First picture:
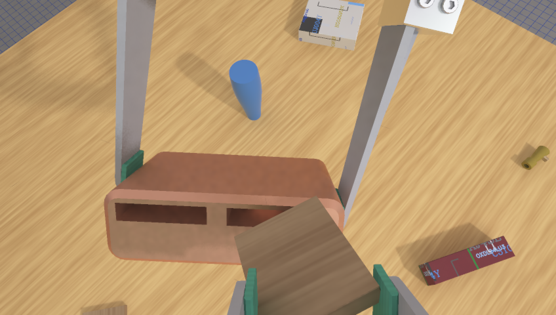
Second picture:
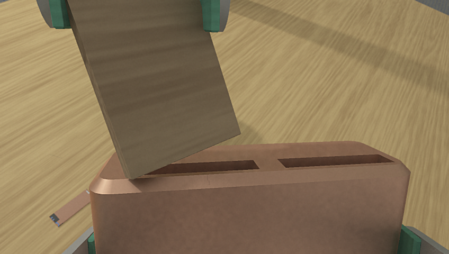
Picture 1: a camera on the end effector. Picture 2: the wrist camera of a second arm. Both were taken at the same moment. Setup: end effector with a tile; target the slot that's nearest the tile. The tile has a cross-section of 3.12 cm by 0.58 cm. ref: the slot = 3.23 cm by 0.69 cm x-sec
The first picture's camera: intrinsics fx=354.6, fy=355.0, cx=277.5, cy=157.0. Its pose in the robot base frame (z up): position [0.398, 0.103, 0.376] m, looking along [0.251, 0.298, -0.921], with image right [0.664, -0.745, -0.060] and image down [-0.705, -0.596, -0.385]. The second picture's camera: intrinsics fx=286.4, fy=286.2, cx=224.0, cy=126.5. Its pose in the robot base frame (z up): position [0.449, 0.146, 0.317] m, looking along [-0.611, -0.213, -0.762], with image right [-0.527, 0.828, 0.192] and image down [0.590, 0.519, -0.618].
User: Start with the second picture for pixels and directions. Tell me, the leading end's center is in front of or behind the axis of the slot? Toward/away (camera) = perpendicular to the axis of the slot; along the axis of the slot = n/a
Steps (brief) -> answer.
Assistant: The second picture: leading end at (188, 154), slot at (196, 167)
The first picture: leading end at (278, 221), slot at (271, 218)
Let g be the gap along the axis, d the offset away from the second picture's camera, and s the offset to the right in the second picture
s ≈ -2.2 mm
In the second picture it looks 3.3 mm out along the axis: 0.93 g + 0.36 d + 0.01 s = 3.3
In the first picture it looks 0.8 mm out along the axis: 0.44 g + 0.9 d - 0.04 s = 0.8
Solving: g = 4.0 mm, d = -1.2 mm
Answer: In front

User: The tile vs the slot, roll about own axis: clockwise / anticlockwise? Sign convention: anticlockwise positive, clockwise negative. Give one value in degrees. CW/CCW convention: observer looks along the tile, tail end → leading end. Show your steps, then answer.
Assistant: Across its leading end, its midline runs from (128, 179) to (235, 134)
Matched to the slot, that would run from (128, 174) to (245, 135)
So it's rolled about 26° anticlockwise
Answer: 26

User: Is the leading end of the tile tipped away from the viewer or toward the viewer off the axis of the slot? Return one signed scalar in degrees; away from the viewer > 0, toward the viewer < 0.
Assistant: -9

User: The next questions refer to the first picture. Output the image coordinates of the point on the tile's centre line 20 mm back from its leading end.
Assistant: (296, 261)

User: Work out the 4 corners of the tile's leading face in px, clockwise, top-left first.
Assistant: (233, 236), (315, 195), (320, 207), (240, 247)

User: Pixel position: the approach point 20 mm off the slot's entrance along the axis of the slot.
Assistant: (270, 248)

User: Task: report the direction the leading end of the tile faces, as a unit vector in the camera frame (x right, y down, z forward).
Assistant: [-0.28, -0.43, 0.86]

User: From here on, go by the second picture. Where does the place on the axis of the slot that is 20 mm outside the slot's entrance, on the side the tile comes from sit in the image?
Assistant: (195, 91)

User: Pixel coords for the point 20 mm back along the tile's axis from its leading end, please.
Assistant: (162, 78)

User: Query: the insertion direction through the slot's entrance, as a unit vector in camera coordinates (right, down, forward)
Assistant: [-0.01, 0.97, 0.23]

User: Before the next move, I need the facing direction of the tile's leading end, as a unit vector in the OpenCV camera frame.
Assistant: [0.30, 0.95, 0.10]

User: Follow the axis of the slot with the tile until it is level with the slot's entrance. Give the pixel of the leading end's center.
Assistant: (188, 169)

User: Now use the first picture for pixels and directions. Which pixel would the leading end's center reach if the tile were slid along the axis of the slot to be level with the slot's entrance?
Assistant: (278, 216)
